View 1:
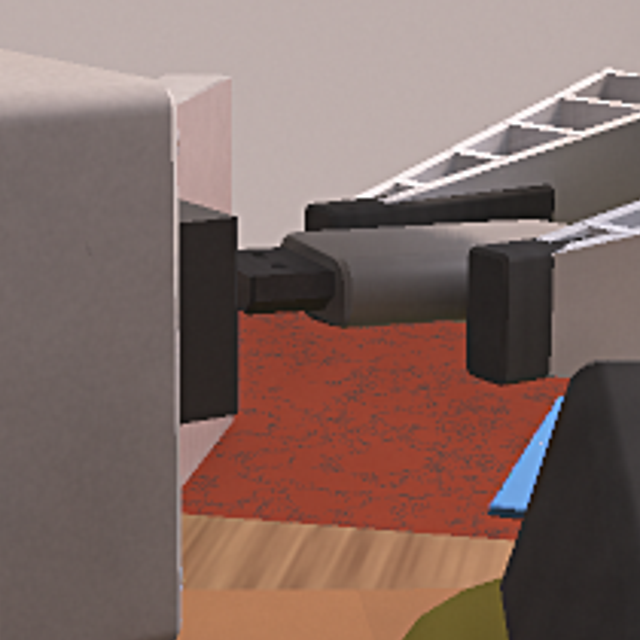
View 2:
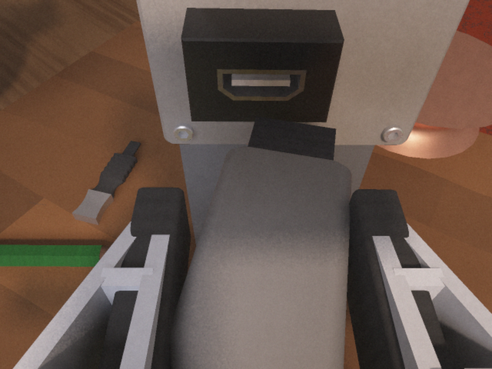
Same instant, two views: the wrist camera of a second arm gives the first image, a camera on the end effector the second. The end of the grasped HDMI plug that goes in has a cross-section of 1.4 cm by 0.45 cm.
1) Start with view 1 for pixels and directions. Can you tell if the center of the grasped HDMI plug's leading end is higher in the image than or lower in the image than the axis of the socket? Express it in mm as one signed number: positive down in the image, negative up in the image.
0.5
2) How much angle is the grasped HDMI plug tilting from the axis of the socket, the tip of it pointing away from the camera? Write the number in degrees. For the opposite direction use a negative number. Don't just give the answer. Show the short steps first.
Tip at [229, 284]
20 mm back along its center line: [405, 273]
If it were straight, that would be at [386, 263]
The difference has a component of 20.6 px closer to the camera
At about 5.3 px/mm, that's 20.6 / 5.3 = 3.9 mm
Its back end leans asin(3.9 / 20) = 11° that way, so its tip points farther from the camera
=> 11
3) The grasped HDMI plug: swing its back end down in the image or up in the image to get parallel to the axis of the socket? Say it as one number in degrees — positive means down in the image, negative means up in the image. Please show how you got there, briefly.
Tip at [229, 284]
20 mm back along its center line: [405, 273]
If it were straight, that would be at [386, 263]
The difference has a component of 12.5 px down in the image
At about 9.2 px/mm, that's 12.5 / 9.2 = 1.4 mm
Its back end leans asin(1.4 / 20) = 4° that way, so its tip points up in the image
=> -4
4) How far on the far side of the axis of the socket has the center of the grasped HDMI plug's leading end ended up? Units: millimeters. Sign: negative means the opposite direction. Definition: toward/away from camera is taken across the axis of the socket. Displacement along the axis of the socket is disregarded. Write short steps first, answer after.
View 1: tip at [229, 284], socket at [167, 287]
View 2: tip at [294, 131], socket at [261, 85]
Let g be the gap along the axis, d the offset away from view 1's camera, and s the offset downward in view 1
s ≈ 0.5 mm
In view 1 it looks 6.5 mm out along the axis: 0.89 g - 0.46 d = 6.5
In view 2 it looks 5.5 mm across the axis (right is positive): 0.94 d - 0.33 s = 5.5
Solving: g = 10.4 mm, d = 6.0 mm
=> 6.0
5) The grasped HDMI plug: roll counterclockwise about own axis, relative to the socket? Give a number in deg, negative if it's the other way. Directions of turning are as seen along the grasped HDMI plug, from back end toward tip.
-1
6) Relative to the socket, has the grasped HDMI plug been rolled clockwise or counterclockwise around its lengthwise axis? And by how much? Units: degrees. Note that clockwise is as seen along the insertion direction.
clockwise, 1°
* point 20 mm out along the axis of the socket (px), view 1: [336, 264]
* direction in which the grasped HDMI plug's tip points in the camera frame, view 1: [-0.96, 0.07, -0.27]
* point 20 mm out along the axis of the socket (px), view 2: [264, 161]
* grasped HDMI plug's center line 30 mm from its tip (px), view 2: [266, 285]
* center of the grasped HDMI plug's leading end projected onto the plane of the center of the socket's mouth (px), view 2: [289, 94]
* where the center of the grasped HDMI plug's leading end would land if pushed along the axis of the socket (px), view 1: [140, 296]
